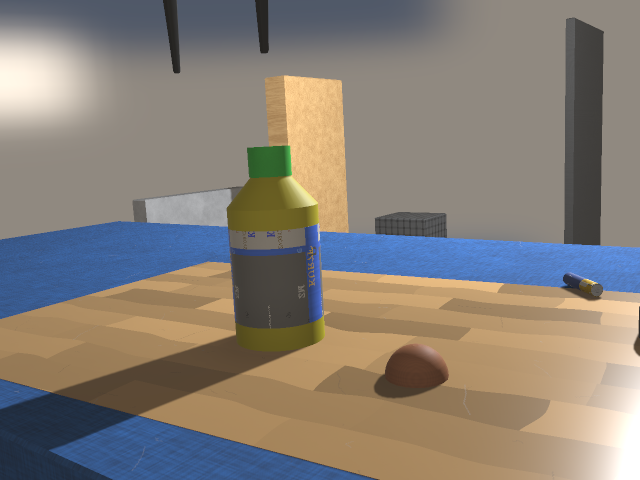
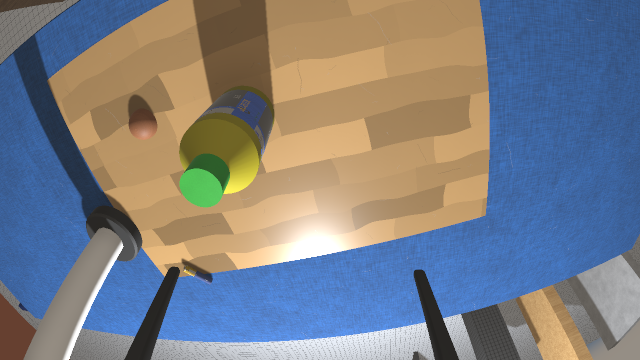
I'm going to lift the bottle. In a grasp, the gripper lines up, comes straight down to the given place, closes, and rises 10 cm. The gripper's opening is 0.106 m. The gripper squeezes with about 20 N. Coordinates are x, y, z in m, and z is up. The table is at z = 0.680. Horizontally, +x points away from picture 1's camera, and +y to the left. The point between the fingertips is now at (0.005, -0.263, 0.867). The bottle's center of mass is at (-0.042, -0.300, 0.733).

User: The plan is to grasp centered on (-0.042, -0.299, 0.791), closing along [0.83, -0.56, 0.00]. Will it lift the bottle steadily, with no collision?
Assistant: Yes
